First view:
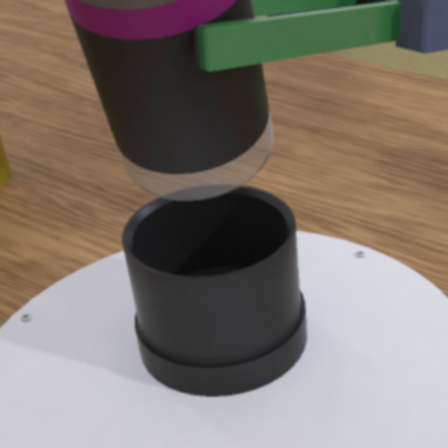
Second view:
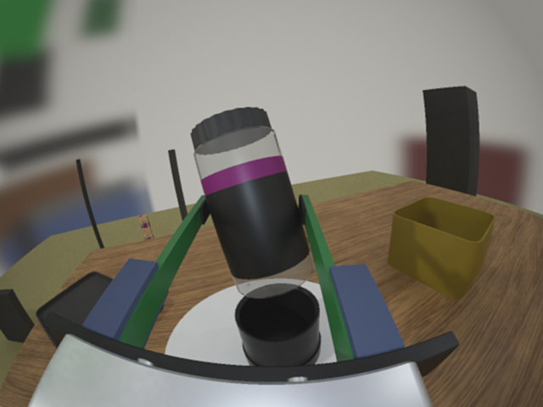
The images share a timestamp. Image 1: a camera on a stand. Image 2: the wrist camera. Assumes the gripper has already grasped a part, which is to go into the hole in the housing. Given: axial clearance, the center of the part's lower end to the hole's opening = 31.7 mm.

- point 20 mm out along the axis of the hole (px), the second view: (273, 289)
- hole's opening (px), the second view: (276, 308)
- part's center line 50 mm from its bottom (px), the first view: (169, 32)
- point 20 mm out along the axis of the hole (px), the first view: (203, 181)
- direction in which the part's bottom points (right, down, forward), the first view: [0.07, 0.61, 0.79]

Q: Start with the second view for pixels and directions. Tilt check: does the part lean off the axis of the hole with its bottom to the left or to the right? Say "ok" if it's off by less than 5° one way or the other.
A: right

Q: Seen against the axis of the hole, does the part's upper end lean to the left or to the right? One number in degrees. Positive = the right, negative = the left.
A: -9
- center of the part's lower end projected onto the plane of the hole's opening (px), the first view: (209, 223)

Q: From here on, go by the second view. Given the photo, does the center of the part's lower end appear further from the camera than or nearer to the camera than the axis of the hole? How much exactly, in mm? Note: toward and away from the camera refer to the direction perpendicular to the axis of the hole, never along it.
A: nearer, 2 mm

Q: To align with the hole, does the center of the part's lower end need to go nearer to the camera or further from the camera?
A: further
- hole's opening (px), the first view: (209, 227)
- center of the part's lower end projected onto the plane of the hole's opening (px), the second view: (280, 309)
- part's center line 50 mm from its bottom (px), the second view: (253, 209)

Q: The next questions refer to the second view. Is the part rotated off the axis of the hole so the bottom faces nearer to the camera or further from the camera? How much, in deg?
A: nearer, 12°

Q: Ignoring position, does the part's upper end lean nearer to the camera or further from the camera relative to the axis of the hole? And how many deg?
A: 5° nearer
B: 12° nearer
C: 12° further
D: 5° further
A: C
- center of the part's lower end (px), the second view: (275, 278)

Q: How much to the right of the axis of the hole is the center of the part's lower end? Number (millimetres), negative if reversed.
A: +3

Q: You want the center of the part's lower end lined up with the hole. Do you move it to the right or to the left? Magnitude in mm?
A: left, 3 mm
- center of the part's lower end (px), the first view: (199, 149)
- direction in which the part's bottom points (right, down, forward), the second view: [0.29, 0.95, 0.08]

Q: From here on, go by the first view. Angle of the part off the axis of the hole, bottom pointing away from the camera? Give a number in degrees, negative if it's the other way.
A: +15

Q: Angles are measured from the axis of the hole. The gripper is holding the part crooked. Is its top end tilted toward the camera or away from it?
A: toward
